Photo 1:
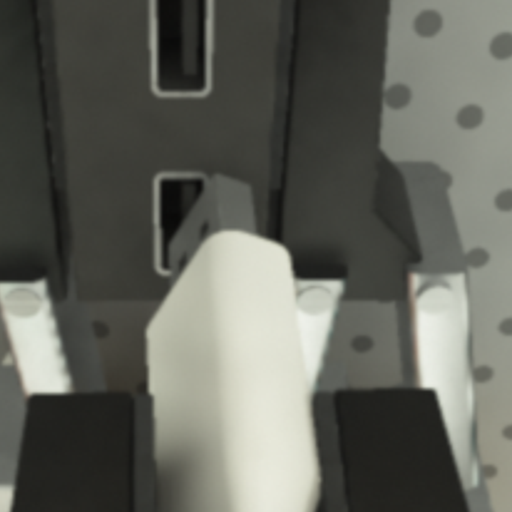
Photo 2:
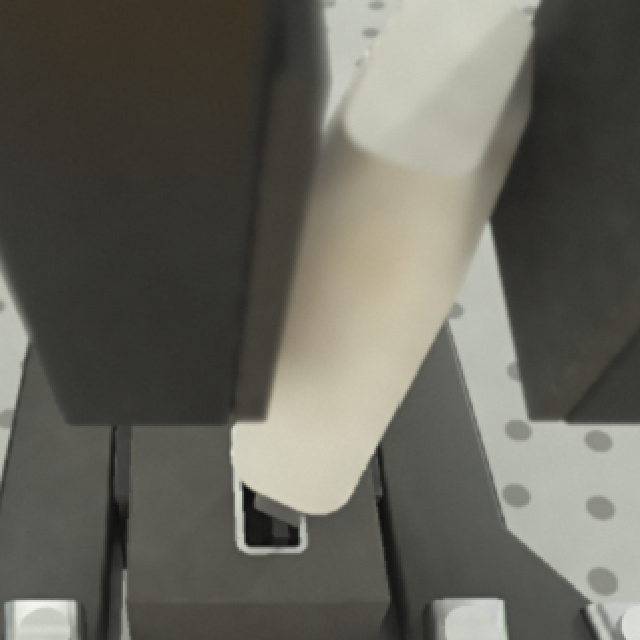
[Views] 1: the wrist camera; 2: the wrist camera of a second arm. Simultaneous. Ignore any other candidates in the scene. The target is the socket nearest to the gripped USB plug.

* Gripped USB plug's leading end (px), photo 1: (208, 216)
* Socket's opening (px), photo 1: (181, 225)
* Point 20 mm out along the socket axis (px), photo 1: (184, 339)
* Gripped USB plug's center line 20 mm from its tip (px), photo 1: (220, 352)
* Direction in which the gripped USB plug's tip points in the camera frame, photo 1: [-0.06, -0.82, 0.57]
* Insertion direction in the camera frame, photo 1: [-0.03, -0.73, 0.69]
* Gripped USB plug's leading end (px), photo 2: (300, 461)
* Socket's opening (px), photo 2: (268, 485)
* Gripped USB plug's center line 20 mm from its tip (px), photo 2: (340, 352)
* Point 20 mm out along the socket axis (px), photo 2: (287, 346)
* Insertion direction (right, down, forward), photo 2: [0.00, 0.61, 0.79]
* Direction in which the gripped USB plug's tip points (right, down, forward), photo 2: [-0.03, 0.48, 0.87]
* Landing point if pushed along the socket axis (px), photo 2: (299, 467)
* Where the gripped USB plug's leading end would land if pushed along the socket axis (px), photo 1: (208, 211)

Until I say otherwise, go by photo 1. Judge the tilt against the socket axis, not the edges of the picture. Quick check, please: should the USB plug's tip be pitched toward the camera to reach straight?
No

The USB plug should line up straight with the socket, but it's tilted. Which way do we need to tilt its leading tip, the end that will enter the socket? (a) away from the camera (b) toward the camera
a

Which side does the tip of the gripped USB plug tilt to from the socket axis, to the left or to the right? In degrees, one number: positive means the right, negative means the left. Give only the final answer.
-2

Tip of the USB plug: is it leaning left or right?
Left.

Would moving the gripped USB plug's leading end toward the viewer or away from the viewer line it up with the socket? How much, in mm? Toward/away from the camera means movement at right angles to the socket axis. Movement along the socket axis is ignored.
2 mm away

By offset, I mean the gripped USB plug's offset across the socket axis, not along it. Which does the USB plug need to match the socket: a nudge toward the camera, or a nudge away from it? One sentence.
It needs a nudge away from the camera.

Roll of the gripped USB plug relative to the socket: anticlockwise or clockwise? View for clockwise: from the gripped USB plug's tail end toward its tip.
Clockwise

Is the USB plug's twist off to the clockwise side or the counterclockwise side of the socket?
clockwise

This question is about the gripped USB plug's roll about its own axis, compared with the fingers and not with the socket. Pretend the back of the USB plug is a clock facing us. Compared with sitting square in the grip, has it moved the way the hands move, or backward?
It has moved the way the hands move, 26°.
